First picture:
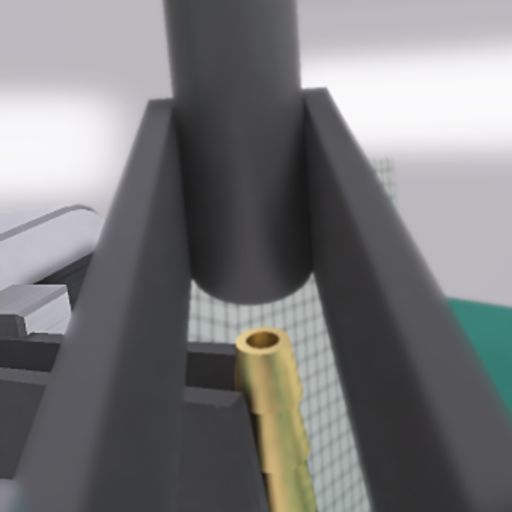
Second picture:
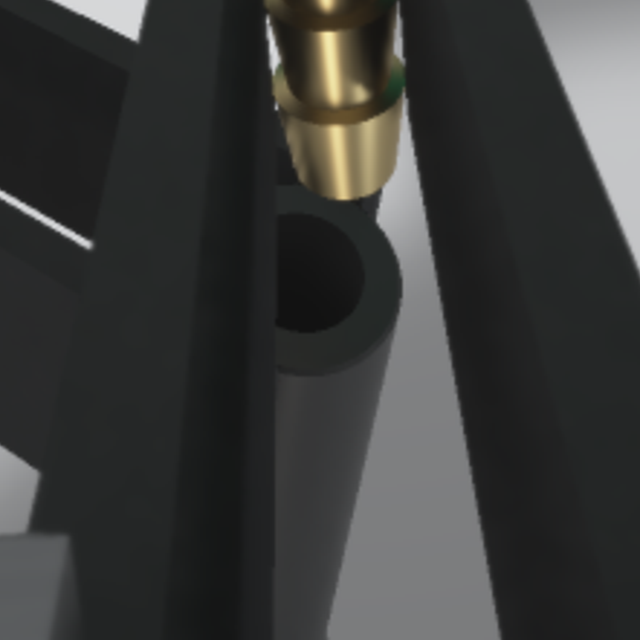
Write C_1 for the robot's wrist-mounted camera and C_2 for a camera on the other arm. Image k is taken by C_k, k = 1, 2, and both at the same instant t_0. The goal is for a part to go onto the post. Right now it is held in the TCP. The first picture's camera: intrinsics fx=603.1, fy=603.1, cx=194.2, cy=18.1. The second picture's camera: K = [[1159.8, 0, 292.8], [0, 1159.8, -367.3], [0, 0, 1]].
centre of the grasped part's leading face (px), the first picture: [251, 266]
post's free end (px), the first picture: [262, 340]
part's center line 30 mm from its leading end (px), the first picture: [231, 25]
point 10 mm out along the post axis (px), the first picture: [253, 260]
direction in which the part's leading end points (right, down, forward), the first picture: [0.09, 0.98, 0.19]
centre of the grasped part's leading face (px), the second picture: [300, 269]
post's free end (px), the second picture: [345, 160]
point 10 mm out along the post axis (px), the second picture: [355, 276]
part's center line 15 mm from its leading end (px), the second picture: [279, 398]
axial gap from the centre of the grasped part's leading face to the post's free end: 11 mm
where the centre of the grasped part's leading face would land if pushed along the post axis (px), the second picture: [287, 145]
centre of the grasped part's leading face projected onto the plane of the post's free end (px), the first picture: [262, 357]
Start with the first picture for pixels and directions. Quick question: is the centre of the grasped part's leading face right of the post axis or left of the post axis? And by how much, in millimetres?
0 mm
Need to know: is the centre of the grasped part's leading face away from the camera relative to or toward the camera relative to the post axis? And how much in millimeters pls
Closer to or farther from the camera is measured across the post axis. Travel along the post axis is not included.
toward, 4 mm
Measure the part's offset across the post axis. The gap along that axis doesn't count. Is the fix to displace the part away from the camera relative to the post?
Yes
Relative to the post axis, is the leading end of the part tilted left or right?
left
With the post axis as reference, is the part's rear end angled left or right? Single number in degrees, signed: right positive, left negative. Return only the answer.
1.8
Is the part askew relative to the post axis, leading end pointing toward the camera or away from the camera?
away
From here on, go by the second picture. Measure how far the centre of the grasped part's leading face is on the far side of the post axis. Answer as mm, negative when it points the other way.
2
